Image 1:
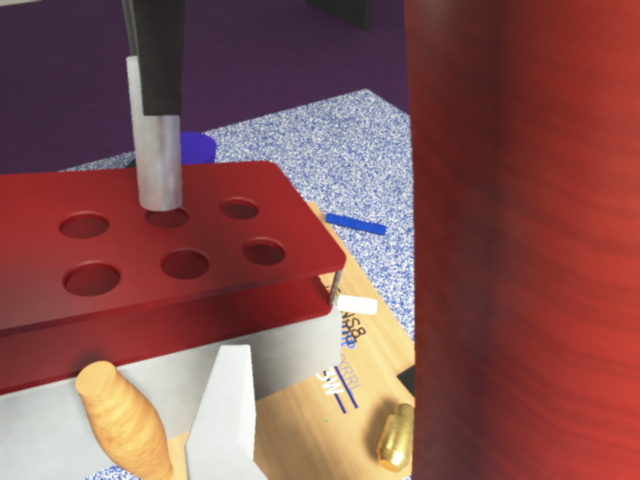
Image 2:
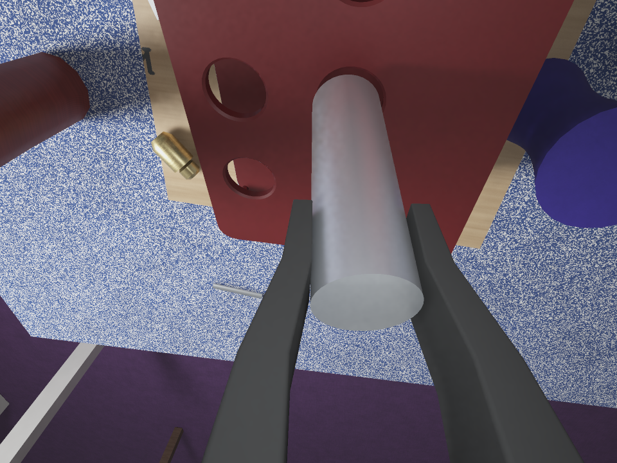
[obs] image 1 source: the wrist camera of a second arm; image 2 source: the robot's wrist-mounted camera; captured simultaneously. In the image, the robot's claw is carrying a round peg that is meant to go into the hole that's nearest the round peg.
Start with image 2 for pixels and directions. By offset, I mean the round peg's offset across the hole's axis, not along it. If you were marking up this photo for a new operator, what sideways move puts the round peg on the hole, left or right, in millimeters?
Right, 1.5 mm
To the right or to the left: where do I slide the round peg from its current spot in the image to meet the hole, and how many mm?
To the right, 1.5 mm
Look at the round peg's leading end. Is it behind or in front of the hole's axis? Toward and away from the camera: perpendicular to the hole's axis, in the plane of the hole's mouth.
in front
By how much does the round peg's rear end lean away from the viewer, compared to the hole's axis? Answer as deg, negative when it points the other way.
-1.0
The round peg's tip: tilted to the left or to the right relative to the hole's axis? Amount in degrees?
left, 8.5°
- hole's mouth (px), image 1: (168, 215)
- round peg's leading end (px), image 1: (161, 202)
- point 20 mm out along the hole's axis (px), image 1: (167, 191)
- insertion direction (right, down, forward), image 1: [-0.19, 0.79, 0.59]
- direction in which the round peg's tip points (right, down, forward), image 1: [-0.11, 0.87, 0.49]
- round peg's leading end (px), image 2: (345, 107)
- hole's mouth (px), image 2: (350, 101)
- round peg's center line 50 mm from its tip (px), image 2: (354, 189)
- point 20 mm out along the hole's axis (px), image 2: (346, 126)
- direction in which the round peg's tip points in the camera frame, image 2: [0.01, -0.75, 0.66]
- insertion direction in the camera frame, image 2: [0.16, -0.75, 0.64]
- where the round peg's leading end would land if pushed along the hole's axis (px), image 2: (348, 92)
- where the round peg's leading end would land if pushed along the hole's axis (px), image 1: (162, 217)
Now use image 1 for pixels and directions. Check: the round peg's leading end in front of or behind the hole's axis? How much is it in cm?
in front, 0.19 cm
